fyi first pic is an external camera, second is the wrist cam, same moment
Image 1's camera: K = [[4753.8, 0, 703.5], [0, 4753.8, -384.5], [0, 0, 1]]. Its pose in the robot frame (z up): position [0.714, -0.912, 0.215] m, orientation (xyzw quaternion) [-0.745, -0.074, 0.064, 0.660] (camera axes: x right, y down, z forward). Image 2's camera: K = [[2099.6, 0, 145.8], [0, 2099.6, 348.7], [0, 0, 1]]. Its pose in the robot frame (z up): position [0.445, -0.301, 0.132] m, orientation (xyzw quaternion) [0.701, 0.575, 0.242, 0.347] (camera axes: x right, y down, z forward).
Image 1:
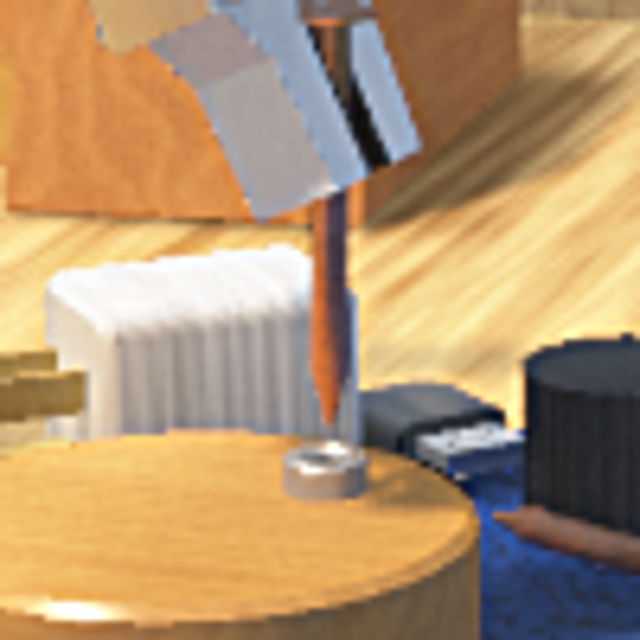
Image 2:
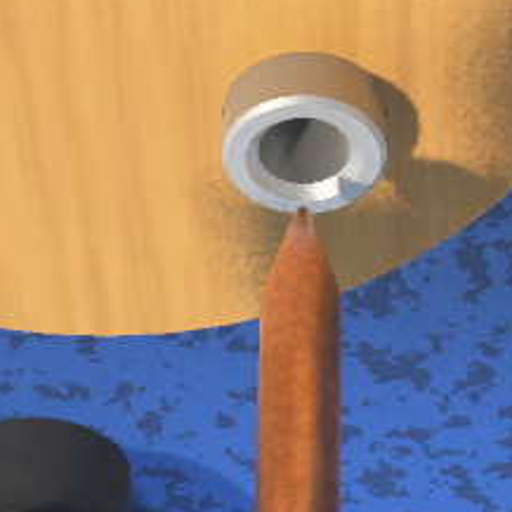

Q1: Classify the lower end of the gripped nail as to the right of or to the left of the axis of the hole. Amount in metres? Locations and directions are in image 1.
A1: Right, 0.0006 m
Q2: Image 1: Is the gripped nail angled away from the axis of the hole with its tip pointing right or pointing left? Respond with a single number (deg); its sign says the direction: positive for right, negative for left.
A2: 0
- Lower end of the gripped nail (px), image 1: (329,425)
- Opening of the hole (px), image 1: (325,455)
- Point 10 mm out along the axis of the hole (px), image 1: (325,381)
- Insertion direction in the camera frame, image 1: [0.00, 0.99, 0.12]
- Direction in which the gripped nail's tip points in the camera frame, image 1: [-0.01, 0.99, 0.12]
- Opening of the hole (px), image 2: (303,160)
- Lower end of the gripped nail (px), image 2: (302,209)
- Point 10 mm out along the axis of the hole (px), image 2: (302,267)
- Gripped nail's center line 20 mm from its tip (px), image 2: (298,445)
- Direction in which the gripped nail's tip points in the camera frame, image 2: [0.06, -0.77, 0.64]
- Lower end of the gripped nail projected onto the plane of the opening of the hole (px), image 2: (303,167)
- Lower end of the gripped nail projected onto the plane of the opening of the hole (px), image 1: (330,455)
